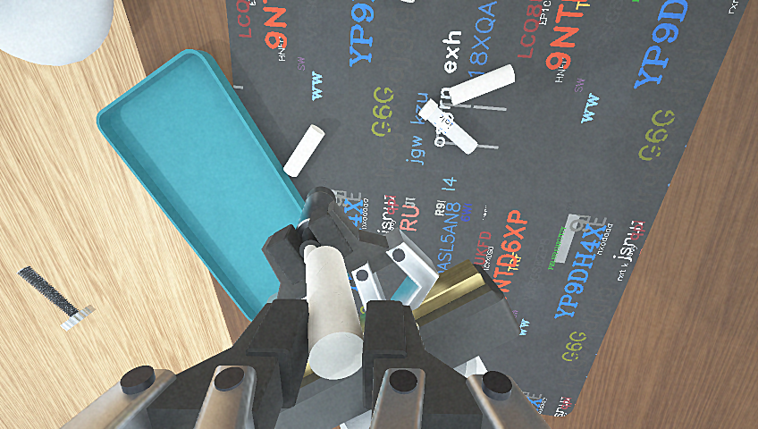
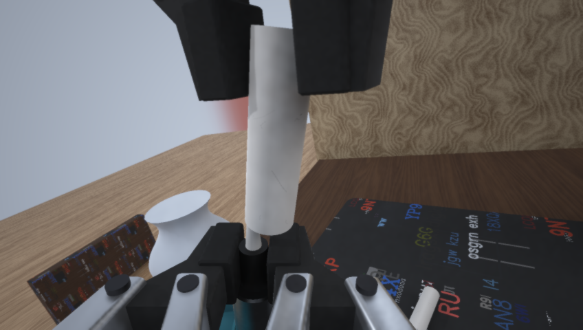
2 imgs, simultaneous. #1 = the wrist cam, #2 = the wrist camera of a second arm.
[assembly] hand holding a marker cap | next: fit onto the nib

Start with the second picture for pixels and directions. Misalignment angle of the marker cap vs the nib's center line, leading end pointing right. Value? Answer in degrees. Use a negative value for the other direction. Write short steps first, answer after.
Leading end at (269, 219)
30 mm back along its center line: (279, 100)
If it were straight, that would be at (264, 98)
The difference has a component of 13.8 px right
At about 4.88 px/mm, that's 13.8 / 4.88 = 2.8 mm
Its back end leans asin(2.8 / 30) = 5° that way, so its leading end points left
Answer: -5
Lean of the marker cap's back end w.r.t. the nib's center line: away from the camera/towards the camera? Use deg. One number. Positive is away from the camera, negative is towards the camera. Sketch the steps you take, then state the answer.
Leading end at (269, 219)
30 mm back along its center line: (279, 100)
If it were straight, that would be at (264, 98)
The difference has a component of 1.7 px towards the camera
At about 0.8 px/mm, that's 1.7 / 0.8 = 2.1 mm
Its back end leans asin(2.1 / 30) = 4° that way, so its leading end points away from the camera
Answer: -4
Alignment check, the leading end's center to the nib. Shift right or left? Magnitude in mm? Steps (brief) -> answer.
Leading end at (269, 219), nib at (251, 219)
Gap along the axis ≈ 1.7 mm
Pushed straight on, it lands at (269, 225)
Its miss has a component of 17.5 px right
Scale that way ≈ 3.88 px/mm
Offset = 17.5 / 3.88 = 4.5 mm
Answer: Left, 4.5 mm
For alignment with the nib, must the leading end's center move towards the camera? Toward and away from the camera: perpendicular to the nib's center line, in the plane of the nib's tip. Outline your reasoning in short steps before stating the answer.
The second picture: leading end at (269, 219), nib at (251, 219)
The first picture: leading end at (324, 262), nib at (308, 261)
Let g be the gap along the axis, d the offset away from the second picture's camera, and s the offset to the right in the second picture
s ≈ 4.5 mm
In the second picture it looks -0.5 mm out along the axis: 0.83 g + 0.56 d - 0.02 s = -0.5
In the first picture it looks -0.6 mm out along the axis: 0.47 g - 0.55 d - 0.69 s = -0.6
Solving: g = 1.6 mm, d = -3.2 mm
Answer: No
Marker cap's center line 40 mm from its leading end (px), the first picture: (337, 346)
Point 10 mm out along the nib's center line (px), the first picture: (305, 276)
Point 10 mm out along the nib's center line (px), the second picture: (249, 185)
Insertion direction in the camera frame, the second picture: [0.00, 0.92, 0.39]
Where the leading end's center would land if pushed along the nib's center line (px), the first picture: (325, 260)
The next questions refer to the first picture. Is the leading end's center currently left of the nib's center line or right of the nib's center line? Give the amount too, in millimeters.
Right, 5.3 mm
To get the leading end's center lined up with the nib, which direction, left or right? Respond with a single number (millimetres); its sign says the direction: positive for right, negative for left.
-5.3
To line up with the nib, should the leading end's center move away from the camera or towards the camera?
Away
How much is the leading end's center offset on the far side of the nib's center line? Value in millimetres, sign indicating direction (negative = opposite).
-1.3
